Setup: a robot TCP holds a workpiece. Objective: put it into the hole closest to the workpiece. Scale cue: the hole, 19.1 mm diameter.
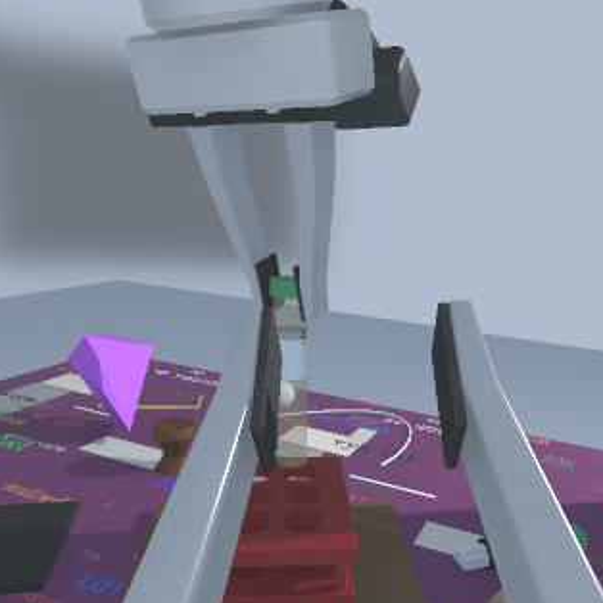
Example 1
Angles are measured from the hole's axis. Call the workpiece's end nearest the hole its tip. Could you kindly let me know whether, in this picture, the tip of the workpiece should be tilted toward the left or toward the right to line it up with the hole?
The tip should be tilted toward the left.
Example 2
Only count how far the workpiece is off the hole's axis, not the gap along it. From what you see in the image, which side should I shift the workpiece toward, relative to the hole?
The right
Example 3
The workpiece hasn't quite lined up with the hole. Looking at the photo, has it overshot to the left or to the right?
It has overshot to the left.
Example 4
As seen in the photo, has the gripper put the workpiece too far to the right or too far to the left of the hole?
It has put it too far to the left.
